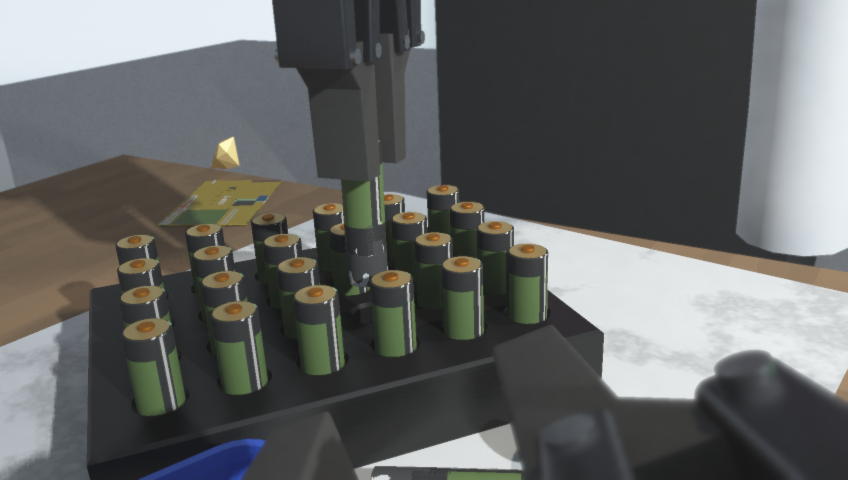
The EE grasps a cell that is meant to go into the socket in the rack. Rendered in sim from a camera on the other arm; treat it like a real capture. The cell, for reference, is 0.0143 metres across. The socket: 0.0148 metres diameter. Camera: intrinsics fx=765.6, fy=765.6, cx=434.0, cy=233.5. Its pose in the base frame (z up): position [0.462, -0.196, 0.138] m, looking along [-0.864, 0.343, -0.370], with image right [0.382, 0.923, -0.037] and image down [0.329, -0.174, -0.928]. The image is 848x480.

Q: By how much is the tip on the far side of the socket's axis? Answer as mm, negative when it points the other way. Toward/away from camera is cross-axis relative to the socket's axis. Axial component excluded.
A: -5.1
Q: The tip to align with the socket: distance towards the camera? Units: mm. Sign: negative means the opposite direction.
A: -5.1
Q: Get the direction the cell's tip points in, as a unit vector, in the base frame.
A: [0.03, -0.02, -1.00]
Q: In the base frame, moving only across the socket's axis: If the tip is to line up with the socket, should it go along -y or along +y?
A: +y
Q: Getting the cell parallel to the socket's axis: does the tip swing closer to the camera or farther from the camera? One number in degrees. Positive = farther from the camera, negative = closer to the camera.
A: 2
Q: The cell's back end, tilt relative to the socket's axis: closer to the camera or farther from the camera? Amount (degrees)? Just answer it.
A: Farther, 2 deg
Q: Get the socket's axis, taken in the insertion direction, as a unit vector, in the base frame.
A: [0.00, 0.00, -1.00]
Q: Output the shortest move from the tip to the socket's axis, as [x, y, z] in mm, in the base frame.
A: [-4.8, 1.9, 0.0]
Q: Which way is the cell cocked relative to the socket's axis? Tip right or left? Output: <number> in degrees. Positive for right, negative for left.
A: -1
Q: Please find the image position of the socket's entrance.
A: (372, 312)
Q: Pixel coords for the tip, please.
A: (368, 279)
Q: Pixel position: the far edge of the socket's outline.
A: (371, 303)
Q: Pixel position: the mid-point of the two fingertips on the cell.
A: (363, 167)
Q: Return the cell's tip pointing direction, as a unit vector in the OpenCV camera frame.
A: [0.03, 0.94, 0.34]
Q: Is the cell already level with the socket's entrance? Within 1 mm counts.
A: No
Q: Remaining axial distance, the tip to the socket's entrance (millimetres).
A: 15.7 mm
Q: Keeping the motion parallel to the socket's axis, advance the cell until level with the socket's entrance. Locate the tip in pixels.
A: (371, 318)
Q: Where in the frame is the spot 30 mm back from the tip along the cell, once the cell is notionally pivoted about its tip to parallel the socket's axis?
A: (362, 200)
